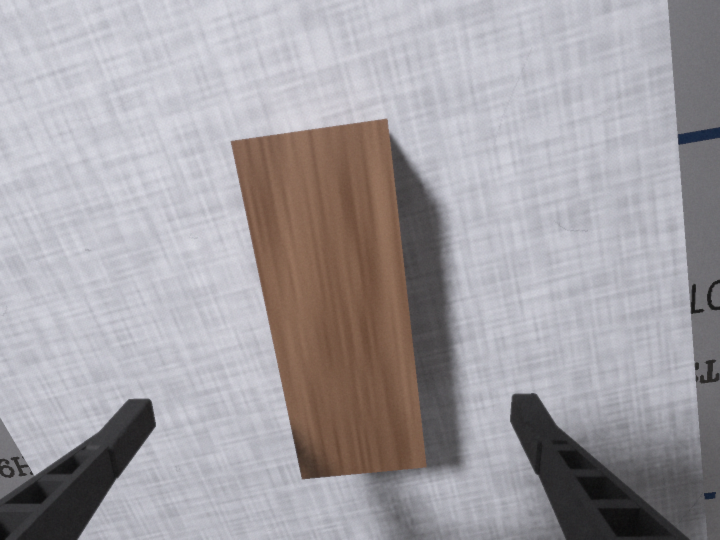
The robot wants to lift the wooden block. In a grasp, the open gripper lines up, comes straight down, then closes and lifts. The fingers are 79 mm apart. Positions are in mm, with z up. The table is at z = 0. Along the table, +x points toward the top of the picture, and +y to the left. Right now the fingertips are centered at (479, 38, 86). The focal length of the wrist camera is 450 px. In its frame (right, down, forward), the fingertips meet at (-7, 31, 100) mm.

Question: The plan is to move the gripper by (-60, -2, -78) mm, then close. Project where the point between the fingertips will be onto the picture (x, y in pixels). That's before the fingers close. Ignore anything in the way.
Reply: (353, 422)

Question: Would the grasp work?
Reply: No

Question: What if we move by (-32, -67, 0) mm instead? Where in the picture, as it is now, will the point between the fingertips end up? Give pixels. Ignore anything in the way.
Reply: (613, 529)

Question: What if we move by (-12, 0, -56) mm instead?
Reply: (344, 346)
